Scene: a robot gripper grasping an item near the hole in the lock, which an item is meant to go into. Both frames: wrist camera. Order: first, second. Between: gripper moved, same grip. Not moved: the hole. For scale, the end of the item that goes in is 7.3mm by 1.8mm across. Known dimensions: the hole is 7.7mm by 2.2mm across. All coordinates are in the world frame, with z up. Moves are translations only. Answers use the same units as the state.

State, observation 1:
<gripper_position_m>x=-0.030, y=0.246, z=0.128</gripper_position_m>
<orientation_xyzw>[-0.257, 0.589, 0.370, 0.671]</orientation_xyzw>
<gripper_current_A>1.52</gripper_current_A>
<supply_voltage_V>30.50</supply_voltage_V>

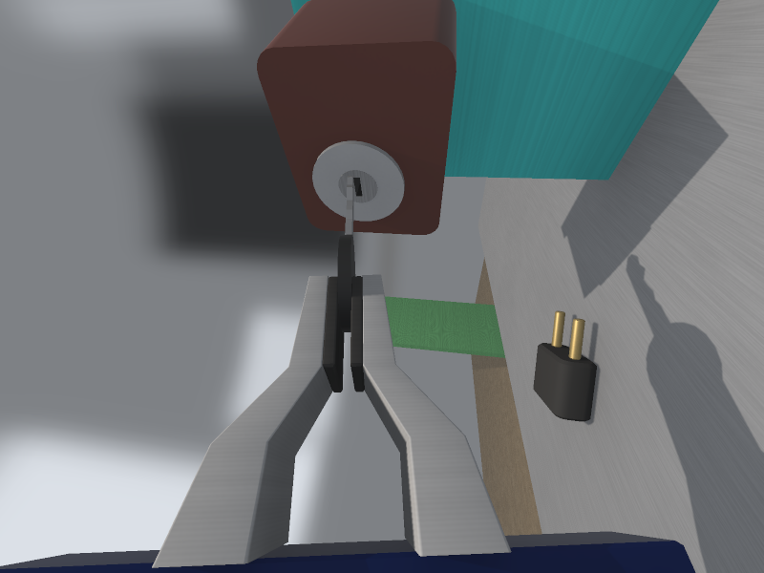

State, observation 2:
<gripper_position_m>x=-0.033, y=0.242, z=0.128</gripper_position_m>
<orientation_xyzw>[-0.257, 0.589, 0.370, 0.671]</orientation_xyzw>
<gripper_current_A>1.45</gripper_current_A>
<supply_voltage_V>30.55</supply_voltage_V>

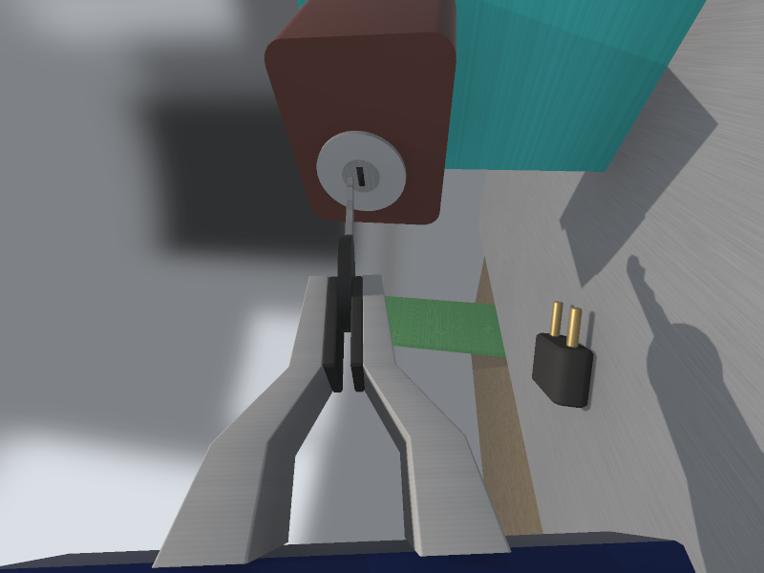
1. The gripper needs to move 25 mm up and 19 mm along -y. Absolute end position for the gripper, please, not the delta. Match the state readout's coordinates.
x=-0.033, y=0.223, z=0.153
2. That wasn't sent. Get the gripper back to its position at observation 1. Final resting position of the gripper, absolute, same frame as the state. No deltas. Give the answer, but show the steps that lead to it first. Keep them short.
Now at x=-0.033, y=0.242, z=0.128
Move by x=0.003, y=0.004, z=0.000
x: -0.033 + 0.003 = -0.030
y: 0.242 + 0.004 = 0.246
z: 0.128 + 0.000 = 0.128
Answer: x=-0.030, y=0.246, z=0.128
